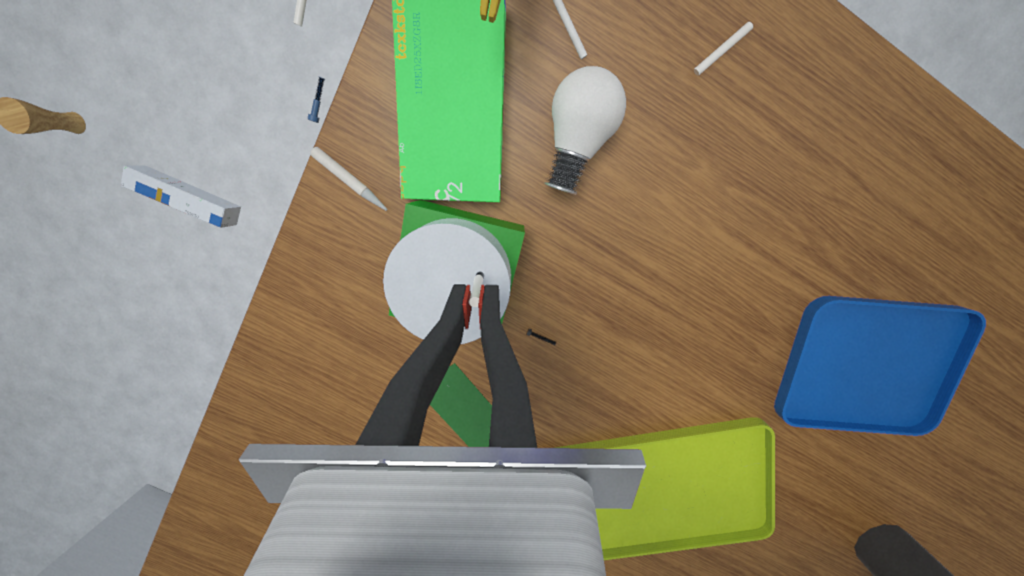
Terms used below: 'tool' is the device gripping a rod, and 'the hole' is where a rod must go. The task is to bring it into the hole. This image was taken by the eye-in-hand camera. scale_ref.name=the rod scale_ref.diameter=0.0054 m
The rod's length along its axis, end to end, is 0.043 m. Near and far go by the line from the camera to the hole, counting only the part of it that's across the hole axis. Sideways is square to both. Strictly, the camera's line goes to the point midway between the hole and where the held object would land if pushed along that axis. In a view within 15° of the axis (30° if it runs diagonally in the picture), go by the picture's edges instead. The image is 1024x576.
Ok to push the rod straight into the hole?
Not yet. Tilt the rod's tail end 3.2 degrees left, pivoting on its leading end. Move the rod 1 mm farther from the camera. Then guide it straight in.

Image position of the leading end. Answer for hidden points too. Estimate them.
(478, 279)

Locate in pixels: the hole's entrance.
(480, 275)

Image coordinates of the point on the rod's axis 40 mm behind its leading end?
(475, 300)

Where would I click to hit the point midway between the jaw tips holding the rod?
(476, 296)

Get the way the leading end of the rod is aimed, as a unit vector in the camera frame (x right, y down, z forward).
[-0.04, -0.29, 0.96]

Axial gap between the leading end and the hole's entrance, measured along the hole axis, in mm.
11 mm

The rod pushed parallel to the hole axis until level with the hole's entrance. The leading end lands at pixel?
(480, 274)
